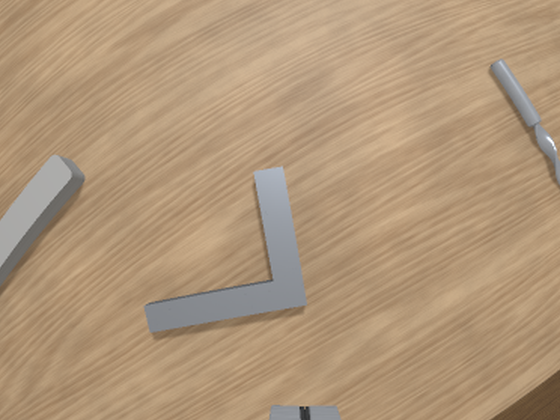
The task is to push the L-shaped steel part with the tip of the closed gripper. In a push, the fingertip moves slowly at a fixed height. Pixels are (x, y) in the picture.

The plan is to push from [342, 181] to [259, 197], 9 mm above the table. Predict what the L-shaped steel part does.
It slides, and turns counterclockwise by about 20° (seen from above).
